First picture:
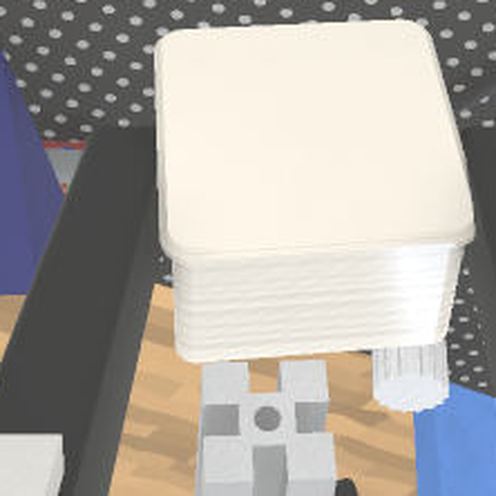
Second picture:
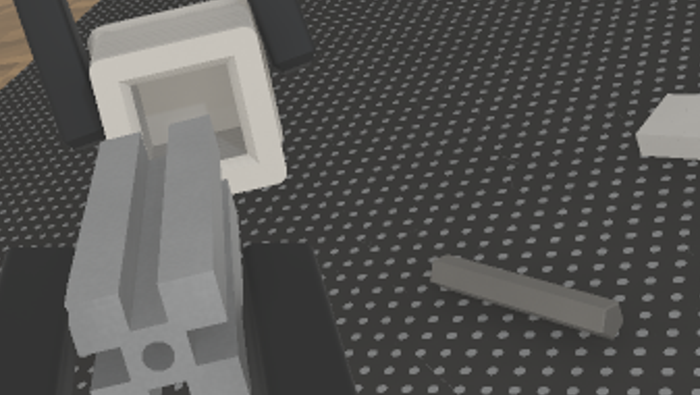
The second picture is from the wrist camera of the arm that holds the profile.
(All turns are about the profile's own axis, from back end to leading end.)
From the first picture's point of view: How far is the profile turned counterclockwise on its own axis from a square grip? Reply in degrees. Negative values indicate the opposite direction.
-15
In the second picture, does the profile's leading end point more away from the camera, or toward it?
away
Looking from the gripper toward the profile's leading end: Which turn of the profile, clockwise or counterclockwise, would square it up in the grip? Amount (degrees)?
clockwise, 15 degrees
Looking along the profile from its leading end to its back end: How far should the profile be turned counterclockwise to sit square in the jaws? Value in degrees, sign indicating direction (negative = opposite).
15
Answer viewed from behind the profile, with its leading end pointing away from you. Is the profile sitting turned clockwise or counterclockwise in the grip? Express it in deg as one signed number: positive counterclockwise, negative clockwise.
15
